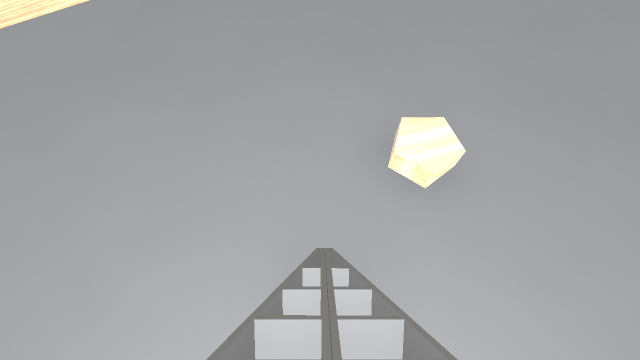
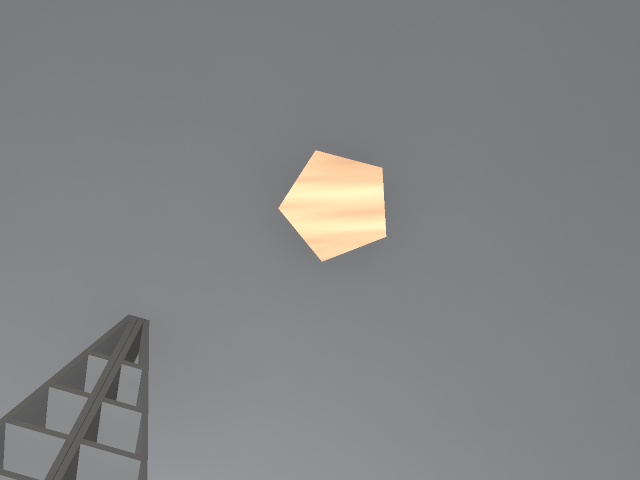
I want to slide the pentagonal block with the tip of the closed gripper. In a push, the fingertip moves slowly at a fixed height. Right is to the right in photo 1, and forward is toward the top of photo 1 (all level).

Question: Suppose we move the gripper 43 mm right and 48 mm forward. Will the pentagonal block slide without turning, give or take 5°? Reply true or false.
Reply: true
